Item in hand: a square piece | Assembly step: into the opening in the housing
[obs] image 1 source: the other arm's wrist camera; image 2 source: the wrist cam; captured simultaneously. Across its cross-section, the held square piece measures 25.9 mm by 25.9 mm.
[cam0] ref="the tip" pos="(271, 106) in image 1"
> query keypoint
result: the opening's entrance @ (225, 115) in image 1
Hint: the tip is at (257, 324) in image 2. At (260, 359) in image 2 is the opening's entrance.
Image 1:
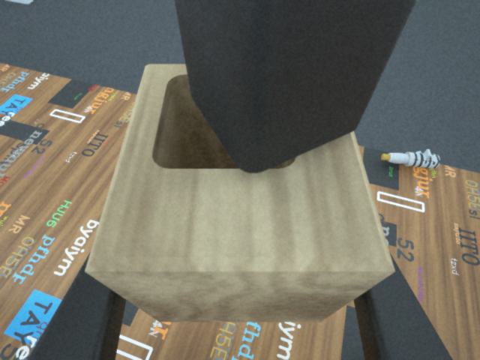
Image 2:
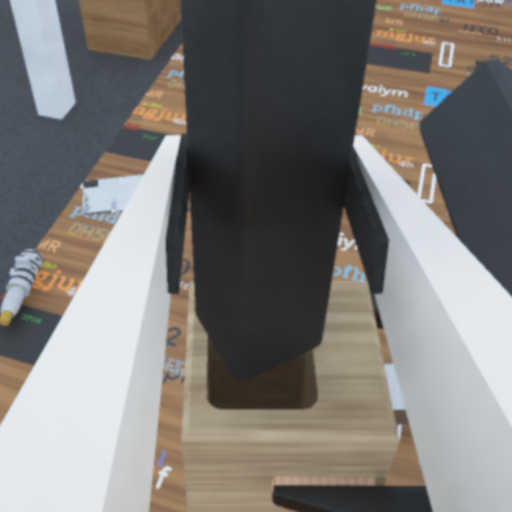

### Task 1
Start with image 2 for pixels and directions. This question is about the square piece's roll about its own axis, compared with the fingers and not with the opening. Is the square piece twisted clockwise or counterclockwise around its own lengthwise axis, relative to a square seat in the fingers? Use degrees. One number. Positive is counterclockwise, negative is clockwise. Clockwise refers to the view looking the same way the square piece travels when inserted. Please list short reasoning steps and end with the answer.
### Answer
Across its tip, its midline runs from (213, 344) to (300, 304)
Square in the fingers, that would run from (207, 324) to (307, 324)
So it's rolled about 28° counterclockwise
So: 28
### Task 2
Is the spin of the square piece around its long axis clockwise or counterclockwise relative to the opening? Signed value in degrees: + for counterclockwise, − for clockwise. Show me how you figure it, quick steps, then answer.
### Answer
Across its tip, its midline runs from (213, 344) to (300, 304)
Matched to the opening, that would run from (207, 324) to (307, 324)
So it's rolled about 28° counterclockwise
So: 28
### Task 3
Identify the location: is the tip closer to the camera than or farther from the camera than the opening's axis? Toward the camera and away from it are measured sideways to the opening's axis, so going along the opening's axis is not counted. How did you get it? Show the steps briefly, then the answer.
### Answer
Image 2: tip at (257, 324), opening at (260, 359)
Image 1: tip at (271, 106), opening at (225, 115)
Let g be the gap along the axis, d the offset away from image 2's camera, and s the offset to the right in image 2
s ≈ -1.2 mm
In image 2 it looks 8.7 mm out along the axis: 0.54 g + 0.84 d + 0.01 s = 8.7
In image 1 it looks 1.4 mm out along the axis: 0.72 g - 0.1 d - 0.68 s = 1.4
Solving: g = 2.1 mm, d = 9.0 mm
So: farther
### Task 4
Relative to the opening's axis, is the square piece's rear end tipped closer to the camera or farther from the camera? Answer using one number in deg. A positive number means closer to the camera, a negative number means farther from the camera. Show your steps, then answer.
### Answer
Tip at (257, 324)
50 mm back along its center line: (265, 182)
If it were straight, that would be at (265, 182)
The difference has a component of 0.0 px closer to the camera
At about 3.24 px/mm, that's 0.0 / 3.24 = 0.0 mm
Its rear end leans asin(0.0 / 50) = 0° that way
So: 0
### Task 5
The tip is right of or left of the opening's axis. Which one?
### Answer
left
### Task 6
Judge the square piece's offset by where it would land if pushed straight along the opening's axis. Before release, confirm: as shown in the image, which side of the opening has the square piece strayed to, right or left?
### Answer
Left
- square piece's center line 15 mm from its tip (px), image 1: (279, 32)
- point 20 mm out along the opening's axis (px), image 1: (220, 14)
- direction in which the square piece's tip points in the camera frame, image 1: [0.00, 0.56, 0.83]
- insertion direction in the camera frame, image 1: [0.00, 0.56, 0.83]
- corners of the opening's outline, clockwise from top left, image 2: (208, 315), (309, 315), (319, 409), (205, 409)
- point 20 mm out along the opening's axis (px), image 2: (263, 310)
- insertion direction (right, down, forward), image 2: [0.00, 0.76, 0.65]
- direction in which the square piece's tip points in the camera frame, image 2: [0.00, 0.76, 0.65]
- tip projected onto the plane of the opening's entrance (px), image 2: (257, 328)
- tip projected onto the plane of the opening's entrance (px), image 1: (270, 114)
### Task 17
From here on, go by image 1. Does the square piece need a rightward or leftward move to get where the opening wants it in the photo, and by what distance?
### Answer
Leftward, 9.0 mm
